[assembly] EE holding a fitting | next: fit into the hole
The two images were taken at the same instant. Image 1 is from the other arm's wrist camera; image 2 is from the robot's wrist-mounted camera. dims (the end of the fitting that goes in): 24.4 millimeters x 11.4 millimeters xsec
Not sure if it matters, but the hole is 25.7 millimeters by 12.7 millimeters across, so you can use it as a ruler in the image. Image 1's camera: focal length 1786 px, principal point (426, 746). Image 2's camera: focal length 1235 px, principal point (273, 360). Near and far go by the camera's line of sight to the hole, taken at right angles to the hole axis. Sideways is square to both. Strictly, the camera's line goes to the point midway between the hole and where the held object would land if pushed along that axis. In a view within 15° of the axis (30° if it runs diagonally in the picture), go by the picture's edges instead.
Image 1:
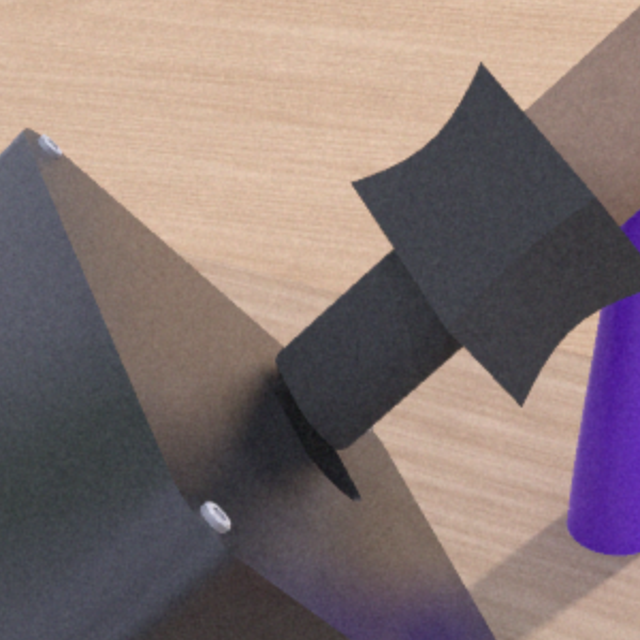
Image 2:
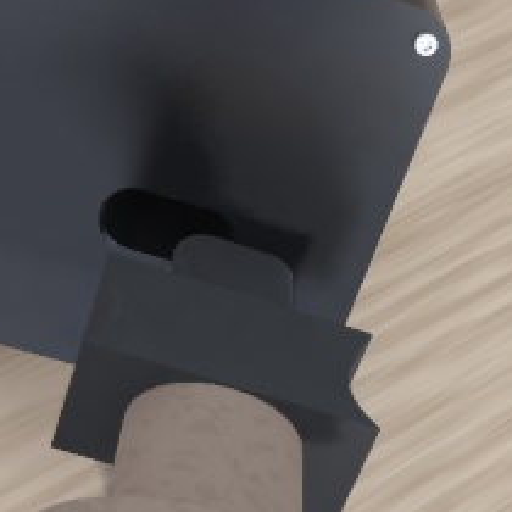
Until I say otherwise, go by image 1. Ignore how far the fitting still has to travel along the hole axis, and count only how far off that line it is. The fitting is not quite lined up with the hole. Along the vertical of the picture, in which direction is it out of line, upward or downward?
Upward
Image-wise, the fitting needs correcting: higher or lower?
Lower
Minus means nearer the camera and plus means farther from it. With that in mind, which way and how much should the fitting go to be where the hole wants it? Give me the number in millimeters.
-13.3 mm
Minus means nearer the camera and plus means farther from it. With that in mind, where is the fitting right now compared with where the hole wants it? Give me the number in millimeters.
+13.3 mm
